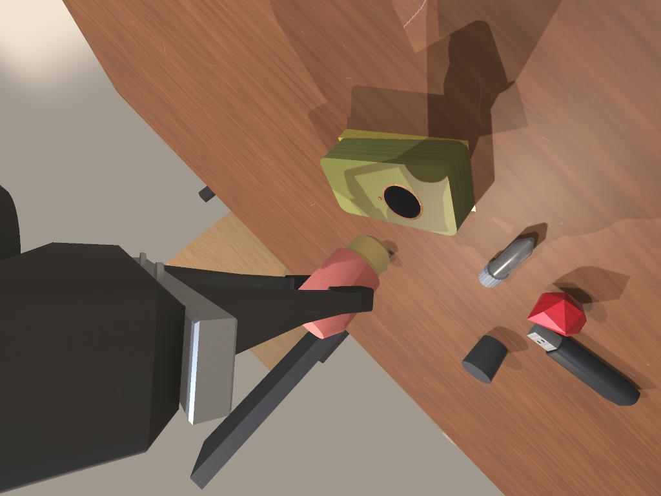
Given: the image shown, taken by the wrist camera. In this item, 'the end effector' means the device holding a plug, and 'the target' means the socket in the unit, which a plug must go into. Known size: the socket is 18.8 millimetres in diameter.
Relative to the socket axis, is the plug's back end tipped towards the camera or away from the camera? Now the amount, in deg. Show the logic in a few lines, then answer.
If it were straight, the plug would be seen about 62° from end-on
It's seen about 61° from end-on
Its back end leans 62 - 61 = 1° towards the camera, so its tip points away from the camera
Final answer: 1 degree towards
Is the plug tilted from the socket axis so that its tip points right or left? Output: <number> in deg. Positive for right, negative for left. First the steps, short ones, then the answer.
Tip at (375, 246)
30 mm back along its center line: (331, 297)
If it were straight, that would be at (333, 299)
The difference has a component of 2.8 px left
At about 2.57 px/mm, that's 2.8 / 2.57 = 1.1 mm
Its back end leans asin(1.1 / 30) = 2° that way, so its tip points right
Final answer: +2
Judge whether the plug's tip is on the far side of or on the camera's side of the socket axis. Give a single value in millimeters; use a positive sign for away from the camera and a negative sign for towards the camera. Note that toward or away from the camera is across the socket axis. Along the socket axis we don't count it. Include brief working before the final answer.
Tip at (375, 246), socket at (401, 202)
Gap along the axis ≈ 24.5 mm
Pushed straight in, it lands at (404, 209)
Its miss has a component of 3.9 px away from the camera
Scale that way ≈ 1.34 px/mm
Offset = 3.9 / 1.34 = 2.9 mm
Final answer: +2.9
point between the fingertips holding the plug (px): (339, 291)
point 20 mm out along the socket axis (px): (377, 232)
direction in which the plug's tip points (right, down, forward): [0.63, -0.66, 0.41]
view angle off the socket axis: 53 degrees
